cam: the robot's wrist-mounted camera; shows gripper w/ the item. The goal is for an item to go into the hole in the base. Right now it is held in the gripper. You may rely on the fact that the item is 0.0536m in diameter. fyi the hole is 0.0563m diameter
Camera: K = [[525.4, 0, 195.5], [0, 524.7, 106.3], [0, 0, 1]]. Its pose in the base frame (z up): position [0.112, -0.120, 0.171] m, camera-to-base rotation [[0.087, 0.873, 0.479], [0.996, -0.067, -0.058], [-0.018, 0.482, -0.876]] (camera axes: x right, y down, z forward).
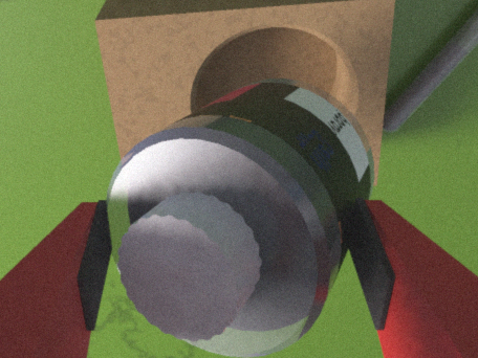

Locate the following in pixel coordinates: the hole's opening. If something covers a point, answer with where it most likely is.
(273, 103)

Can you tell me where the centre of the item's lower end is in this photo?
(284, 162)

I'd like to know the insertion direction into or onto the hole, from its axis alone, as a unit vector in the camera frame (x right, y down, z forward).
[0.02, -0.48, 0.88]

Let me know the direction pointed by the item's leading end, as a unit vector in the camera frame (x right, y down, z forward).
[0.45, -0.23, 0.86]

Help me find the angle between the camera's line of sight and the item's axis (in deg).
26

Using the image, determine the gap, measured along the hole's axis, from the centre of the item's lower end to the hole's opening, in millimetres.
33

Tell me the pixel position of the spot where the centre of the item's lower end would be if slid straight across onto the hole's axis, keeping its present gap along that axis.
(285, 154)

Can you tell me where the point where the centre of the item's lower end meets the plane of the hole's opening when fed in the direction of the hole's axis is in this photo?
(273, 110)

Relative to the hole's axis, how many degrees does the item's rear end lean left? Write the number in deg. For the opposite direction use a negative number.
21

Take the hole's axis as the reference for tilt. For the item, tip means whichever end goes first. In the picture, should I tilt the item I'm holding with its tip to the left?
Yes

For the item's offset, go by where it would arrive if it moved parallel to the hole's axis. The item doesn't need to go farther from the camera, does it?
No, it doesn't.

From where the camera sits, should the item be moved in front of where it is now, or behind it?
in front

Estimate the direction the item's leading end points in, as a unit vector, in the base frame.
[0.25, 0.42, -0.87]

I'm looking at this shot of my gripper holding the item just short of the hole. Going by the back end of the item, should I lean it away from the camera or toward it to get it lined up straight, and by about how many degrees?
Away from the camera, 20°

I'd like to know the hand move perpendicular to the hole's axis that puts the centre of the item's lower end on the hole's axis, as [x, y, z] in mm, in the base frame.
[-3.0, 0.2, 0.0]

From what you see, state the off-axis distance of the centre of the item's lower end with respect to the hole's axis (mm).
3
